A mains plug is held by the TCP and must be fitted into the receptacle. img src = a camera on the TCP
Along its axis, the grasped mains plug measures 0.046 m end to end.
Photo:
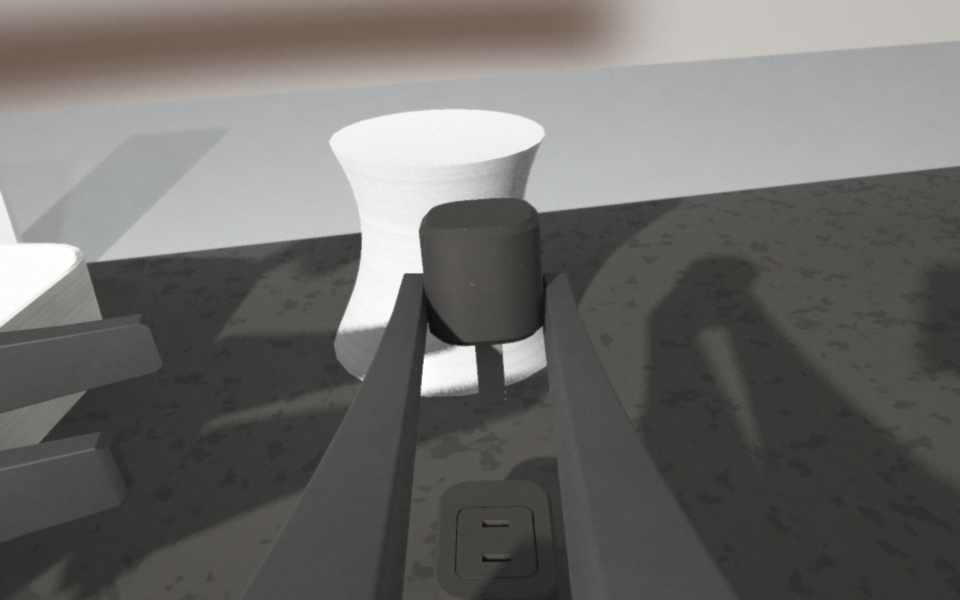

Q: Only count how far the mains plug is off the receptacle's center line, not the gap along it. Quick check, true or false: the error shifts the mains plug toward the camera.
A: False

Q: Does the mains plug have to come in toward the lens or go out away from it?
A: in

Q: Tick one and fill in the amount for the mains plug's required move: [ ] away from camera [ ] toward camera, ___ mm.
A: Toward camera, 5 mm

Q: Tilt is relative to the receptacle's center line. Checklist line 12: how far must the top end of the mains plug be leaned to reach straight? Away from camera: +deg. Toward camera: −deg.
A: -7°

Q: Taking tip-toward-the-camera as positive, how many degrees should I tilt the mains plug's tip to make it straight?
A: -7 degrees

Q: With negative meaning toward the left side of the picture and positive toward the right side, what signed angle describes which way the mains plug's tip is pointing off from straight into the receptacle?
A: +3°

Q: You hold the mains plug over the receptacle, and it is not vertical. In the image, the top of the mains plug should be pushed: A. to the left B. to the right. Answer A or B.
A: B

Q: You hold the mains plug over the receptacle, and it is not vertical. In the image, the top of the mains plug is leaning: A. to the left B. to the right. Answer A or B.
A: A
